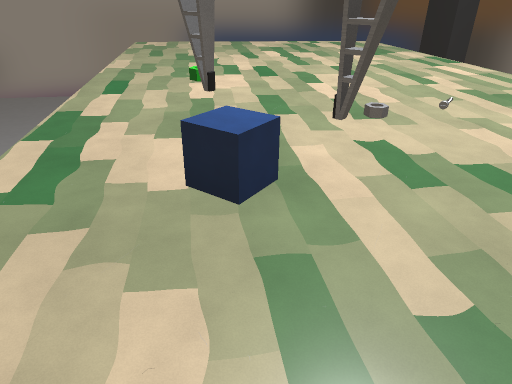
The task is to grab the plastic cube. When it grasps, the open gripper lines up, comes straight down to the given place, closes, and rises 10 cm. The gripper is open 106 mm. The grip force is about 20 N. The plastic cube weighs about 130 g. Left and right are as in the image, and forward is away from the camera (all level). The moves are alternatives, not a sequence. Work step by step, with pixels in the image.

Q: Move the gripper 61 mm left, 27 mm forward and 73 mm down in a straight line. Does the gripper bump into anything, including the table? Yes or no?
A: Path of the gripper's tip: (266, 102) to (191, 180)
Height above the table: 67 mm to -6 mm
After 82 mm, a finger hits the plastic cube at (249, 172).
Answer: Yes

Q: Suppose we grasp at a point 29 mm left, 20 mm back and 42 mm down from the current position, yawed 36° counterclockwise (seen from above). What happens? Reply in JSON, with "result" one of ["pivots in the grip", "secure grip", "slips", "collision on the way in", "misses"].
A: Open fingertips: (148, 166) and (300, 171)
Their height above the table: 26 mm
Way in: clear.
The fingers overlap it by 27 mm from their tips.
They meet a corner or a slope.
That's too steep for friction to hold.
Answer: {"result": "slips"}

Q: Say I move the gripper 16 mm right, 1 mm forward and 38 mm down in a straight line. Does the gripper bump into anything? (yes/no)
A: Path of the gripper's tip: (266, 102) to (286, 153)
Height above the table: 67 mm to 29 mm
After 16 mm, a finger hits the plastic cube at (218, 110).
Answer: yes

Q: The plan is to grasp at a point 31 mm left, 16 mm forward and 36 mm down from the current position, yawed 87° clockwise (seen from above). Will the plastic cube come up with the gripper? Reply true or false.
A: Open fingertips: (173, 164) and (265, 126)
Their height above the table: 32 mm
Way in: clear.
The fingers overlap it by 21 mm from their tips.
Width at the pads: 52 mm
Once gripped, the pads press on it head-on.
Weight: about 130 g
Center of mass: (232, 151), 7 mm horizontally from the middle of where it's gripped
The pads can hold that.
Answer: true

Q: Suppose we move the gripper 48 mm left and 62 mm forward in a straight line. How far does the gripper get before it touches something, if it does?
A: Path of the gripper's tip: (266, 102) to (207, 83)
Height above the table: 67 mm to 67 mm
Nothing is in the way.
Answer: All the way

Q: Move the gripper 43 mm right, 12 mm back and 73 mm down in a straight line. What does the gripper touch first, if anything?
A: Path of the gripper's tip: (266, 102) to (321, 203)
Height above the table: 67 mm to -5 mm
After 18 mm, a finger hits the plastic cube at (221, 111).
Answer: The plastic cube
